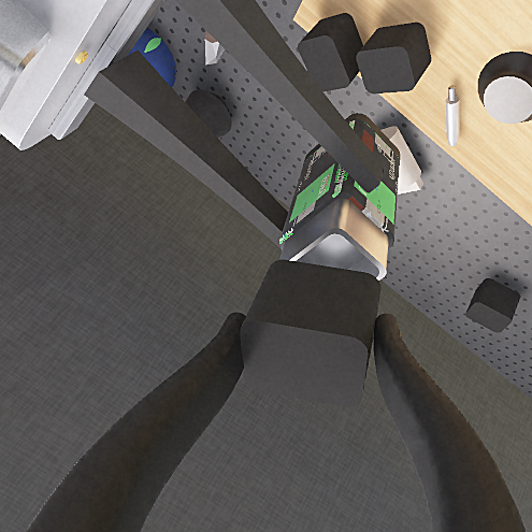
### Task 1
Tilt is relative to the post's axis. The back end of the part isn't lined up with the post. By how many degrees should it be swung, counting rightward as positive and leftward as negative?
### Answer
+4.4°
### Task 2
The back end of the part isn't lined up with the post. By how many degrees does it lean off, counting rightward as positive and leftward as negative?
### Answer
-4.4°
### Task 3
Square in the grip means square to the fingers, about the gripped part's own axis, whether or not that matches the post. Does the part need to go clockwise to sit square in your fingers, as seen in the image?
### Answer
No
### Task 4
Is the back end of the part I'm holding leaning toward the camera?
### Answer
Yes.
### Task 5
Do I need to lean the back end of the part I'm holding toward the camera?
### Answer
No.
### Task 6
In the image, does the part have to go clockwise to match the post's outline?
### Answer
No.
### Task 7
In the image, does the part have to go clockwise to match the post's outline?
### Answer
No.
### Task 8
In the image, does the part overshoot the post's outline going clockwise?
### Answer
Yes.
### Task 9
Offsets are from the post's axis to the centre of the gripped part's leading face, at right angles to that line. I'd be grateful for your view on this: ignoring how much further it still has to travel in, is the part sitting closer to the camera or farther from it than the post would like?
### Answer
farther
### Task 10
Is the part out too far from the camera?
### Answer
Yes
